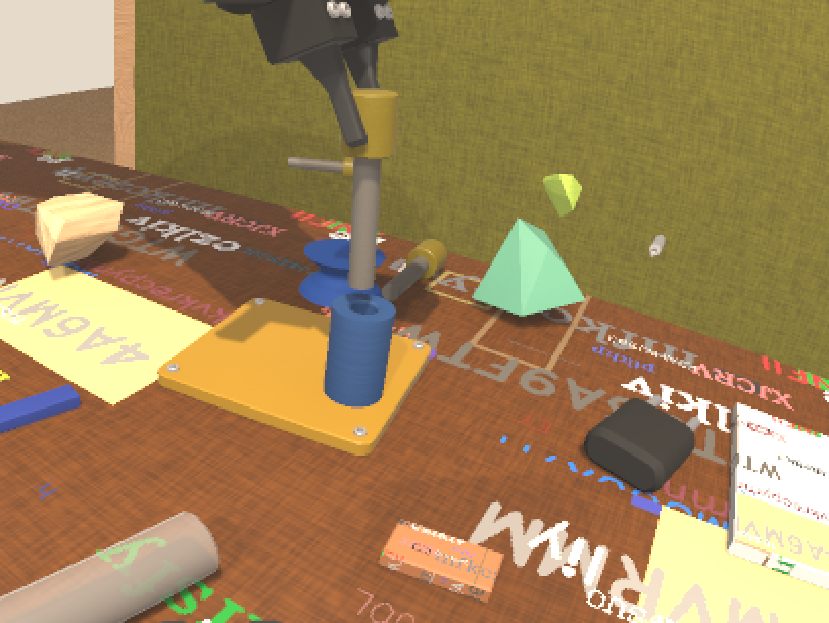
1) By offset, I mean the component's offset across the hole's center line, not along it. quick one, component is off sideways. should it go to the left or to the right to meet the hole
to the right
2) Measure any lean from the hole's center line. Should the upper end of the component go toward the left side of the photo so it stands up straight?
No
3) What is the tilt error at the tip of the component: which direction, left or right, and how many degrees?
Right, 3°
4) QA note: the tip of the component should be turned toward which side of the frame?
Left
